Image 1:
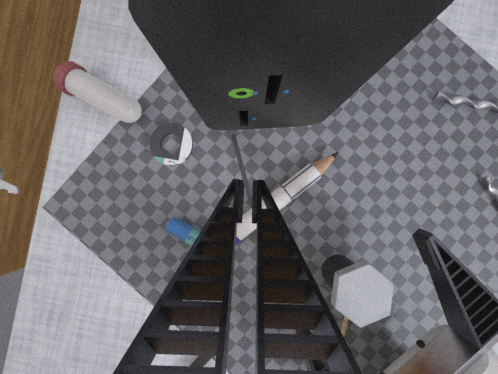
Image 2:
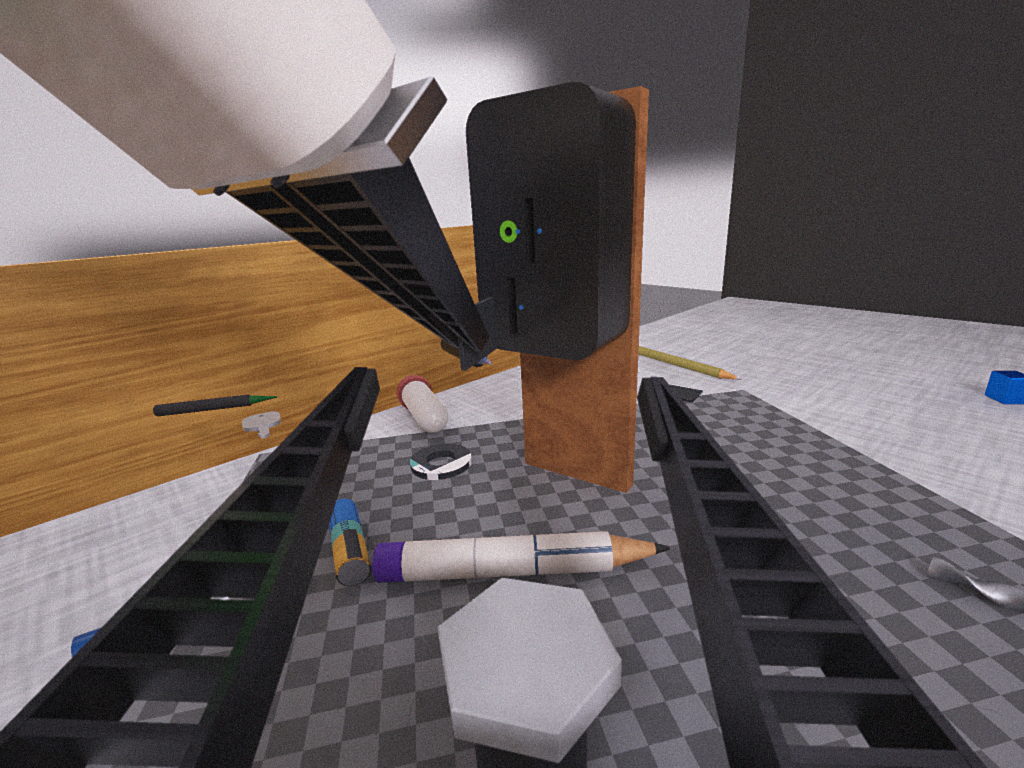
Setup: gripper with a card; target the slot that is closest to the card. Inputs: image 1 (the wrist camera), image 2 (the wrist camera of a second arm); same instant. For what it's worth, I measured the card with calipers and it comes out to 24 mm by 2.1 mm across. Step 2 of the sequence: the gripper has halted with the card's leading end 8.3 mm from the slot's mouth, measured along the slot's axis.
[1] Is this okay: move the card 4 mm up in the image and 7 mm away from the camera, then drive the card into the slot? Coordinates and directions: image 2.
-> No. That move goes the wrong way. Tilt the card's rear end 4 degrees up in the image and 11 degrees away from the camera, pivoting on its leading end. Move the card 4 mm up in the image and 7 mm toward the camera. Then push it straight in.
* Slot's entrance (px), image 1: [243, 119]
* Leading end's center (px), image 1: [234, 139]
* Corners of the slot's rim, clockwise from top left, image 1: [238, 110], [247, 110], [248, 125], [240, 125]
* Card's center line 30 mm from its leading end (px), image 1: [249, 196]
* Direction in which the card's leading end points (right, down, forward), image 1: [-0.26, -0.97, 0.01]
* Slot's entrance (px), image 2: [512, 306]
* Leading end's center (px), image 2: [493, 323]
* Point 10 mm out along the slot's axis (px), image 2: [499, 310]
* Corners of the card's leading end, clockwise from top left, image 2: [489, 297], [493, 297], [497, 348], [493, 348]
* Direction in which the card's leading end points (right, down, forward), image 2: [0.38, -0.35, 0.86]
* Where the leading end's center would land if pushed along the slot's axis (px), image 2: [503, 319]
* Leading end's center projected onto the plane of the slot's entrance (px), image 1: [233, 123]
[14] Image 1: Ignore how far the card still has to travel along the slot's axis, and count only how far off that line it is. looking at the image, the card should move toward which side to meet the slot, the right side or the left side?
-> the right side
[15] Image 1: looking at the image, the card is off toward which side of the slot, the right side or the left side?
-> the left side
